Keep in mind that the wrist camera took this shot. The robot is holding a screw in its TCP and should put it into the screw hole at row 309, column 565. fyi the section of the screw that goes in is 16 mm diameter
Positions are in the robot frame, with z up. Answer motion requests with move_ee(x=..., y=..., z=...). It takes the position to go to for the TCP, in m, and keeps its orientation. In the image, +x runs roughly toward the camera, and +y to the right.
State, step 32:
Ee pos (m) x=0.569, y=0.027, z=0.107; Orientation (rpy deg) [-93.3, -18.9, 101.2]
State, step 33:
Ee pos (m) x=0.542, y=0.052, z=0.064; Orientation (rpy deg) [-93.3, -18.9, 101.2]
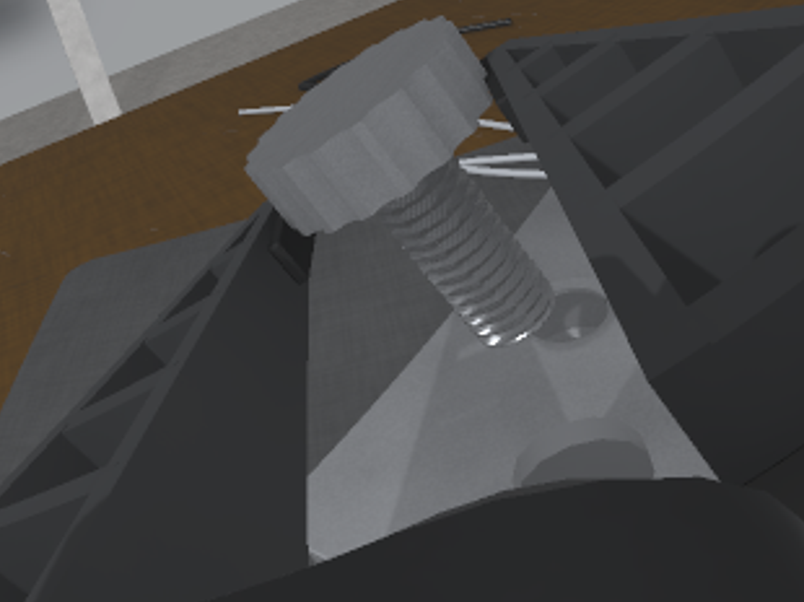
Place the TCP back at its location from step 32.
move_ee(x=0.569, y=0.027, z=0.107)
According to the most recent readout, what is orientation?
[-93.3, -18.9, 101.2]
